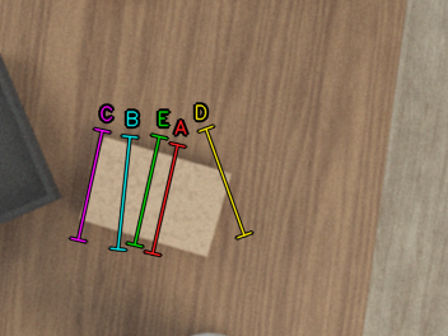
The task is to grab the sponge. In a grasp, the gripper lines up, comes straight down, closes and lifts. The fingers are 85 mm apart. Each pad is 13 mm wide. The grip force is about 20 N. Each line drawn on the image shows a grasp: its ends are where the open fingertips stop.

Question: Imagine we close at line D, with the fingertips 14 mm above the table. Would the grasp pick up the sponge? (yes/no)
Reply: no
